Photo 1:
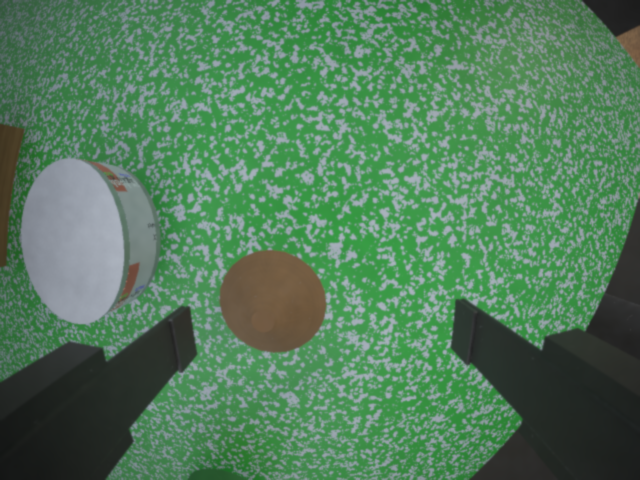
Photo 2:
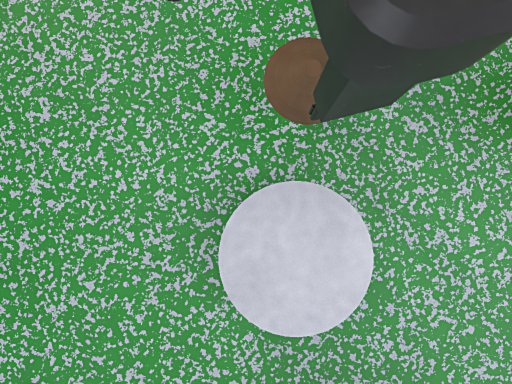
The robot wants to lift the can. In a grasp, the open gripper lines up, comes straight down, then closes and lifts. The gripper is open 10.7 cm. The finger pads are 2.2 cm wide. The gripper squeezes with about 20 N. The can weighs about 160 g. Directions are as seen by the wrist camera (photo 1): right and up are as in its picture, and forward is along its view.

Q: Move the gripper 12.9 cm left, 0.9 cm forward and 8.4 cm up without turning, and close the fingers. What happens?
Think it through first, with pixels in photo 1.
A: Open fingertips: (28, 165) and (160, 135)
Their height above the table: 2.1 cm
Way in: clear.
The fingers overlap it by 1.4 cm from their tips.
They meet a corner or a slope.
That's too steep for friction to hold.
Answer: It slips out as the fingers close.
